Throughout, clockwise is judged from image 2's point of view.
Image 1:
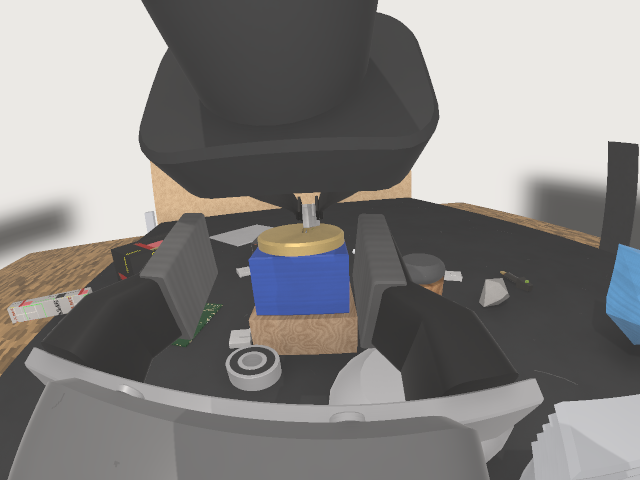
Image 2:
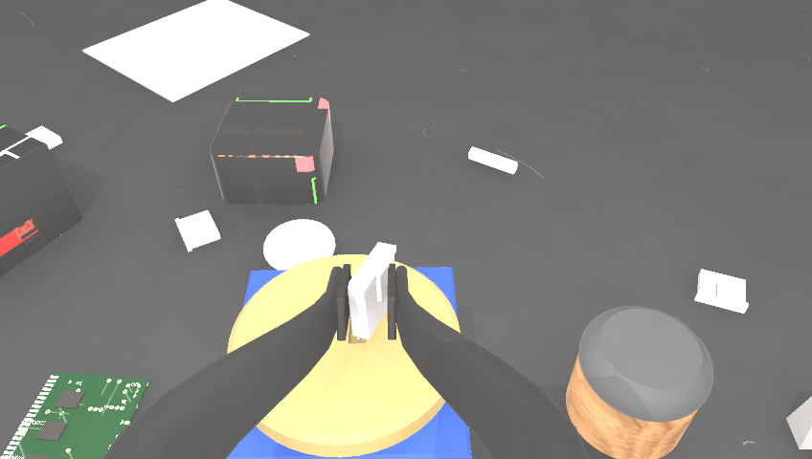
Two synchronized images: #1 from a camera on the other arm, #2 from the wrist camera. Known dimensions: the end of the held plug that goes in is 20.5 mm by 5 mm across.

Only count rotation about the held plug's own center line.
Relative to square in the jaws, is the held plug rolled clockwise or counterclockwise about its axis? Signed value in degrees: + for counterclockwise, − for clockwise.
-23

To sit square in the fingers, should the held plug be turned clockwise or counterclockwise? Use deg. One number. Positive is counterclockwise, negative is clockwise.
23
